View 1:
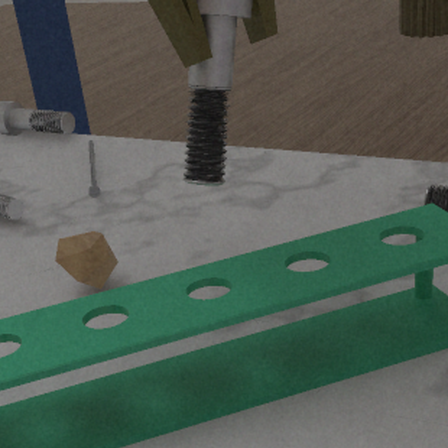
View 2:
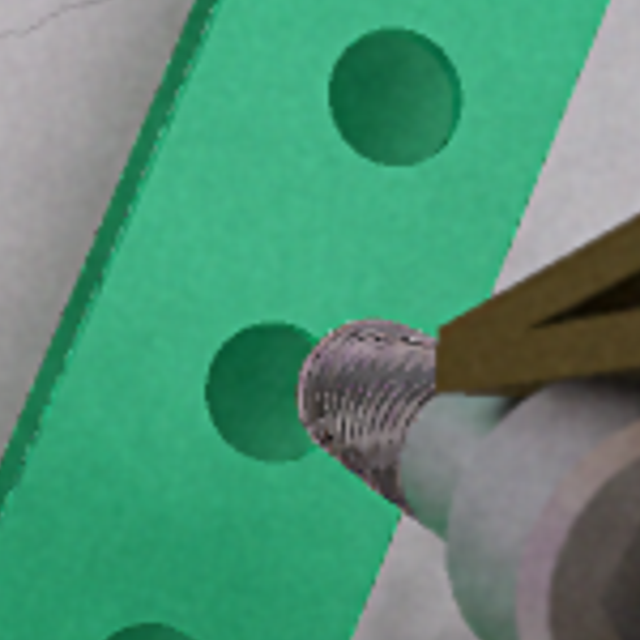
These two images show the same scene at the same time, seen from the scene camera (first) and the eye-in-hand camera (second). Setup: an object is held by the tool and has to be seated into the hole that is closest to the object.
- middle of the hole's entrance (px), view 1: (208, 288)
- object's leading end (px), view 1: (203, 182)
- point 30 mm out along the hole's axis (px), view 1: (192, 168)
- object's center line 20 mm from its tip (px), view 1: (209, 88)
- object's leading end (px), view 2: (365, 389)
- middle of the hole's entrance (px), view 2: (274, 392)
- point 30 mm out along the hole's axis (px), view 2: (391, 349)
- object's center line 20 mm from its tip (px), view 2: (481, 459)
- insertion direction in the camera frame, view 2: [-0.16, 0.00, 0.99]
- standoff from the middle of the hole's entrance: 2.61 cm
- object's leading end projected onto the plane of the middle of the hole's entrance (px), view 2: (268, 419)
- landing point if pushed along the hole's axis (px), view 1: (216, 285)

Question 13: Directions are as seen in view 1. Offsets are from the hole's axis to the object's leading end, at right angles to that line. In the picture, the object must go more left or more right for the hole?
More left

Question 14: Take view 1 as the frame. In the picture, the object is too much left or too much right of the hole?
Too much right

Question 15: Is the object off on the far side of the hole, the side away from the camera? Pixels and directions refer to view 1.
Yes

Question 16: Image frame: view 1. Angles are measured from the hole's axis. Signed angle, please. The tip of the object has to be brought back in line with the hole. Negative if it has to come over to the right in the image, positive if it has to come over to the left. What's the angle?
-11°

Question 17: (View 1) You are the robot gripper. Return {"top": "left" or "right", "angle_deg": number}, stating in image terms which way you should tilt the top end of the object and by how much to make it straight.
{"top": "left", "angle_deg": 11}

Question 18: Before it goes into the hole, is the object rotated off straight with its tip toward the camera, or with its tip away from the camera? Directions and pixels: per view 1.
It's rotated with its tip toward the camera.
